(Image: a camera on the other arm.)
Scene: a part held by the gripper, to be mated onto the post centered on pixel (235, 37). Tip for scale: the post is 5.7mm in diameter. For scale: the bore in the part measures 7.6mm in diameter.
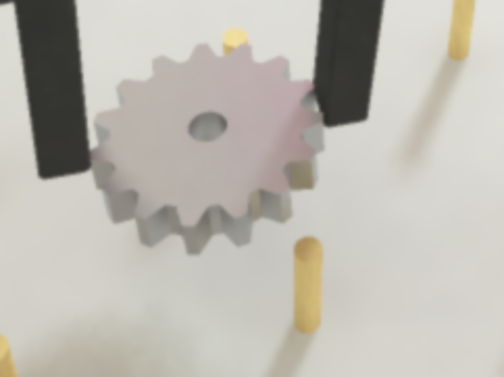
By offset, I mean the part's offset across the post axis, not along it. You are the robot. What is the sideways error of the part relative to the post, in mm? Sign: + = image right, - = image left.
-6.3 mm

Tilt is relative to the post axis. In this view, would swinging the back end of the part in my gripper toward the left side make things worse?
Yes

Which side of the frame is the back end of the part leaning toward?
Left

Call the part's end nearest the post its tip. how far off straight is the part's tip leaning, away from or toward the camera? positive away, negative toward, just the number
-2°

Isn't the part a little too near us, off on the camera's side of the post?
Yes
